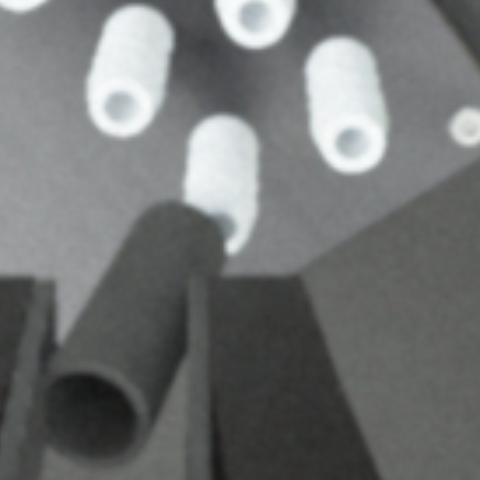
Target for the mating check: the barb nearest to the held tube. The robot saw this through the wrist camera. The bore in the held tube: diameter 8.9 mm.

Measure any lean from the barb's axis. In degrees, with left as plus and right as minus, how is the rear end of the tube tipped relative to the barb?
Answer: +11°
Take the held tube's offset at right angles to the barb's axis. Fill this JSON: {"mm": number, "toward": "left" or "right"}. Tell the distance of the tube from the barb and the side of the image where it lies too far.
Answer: {"mm": 4, "toward": "left"}
